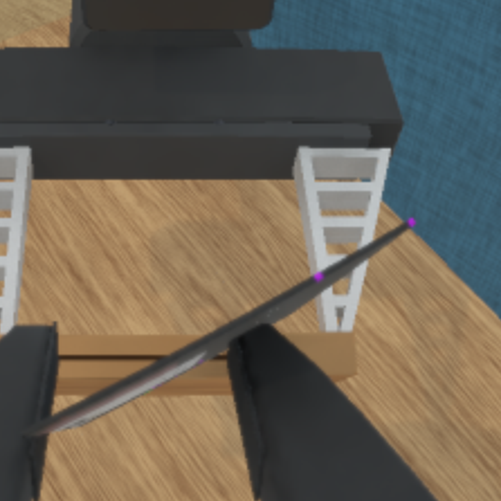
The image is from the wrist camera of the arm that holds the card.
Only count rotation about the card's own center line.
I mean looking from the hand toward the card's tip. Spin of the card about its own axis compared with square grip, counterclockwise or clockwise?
Counterclockwise
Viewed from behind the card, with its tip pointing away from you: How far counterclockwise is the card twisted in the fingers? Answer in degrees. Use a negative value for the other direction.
28
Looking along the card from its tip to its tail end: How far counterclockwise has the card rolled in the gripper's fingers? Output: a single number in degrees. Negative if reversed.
-28
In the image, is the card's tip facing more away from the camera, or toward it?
Away
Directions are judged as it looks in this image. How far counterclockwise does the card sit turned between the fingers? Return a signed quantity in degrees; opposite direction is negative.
28
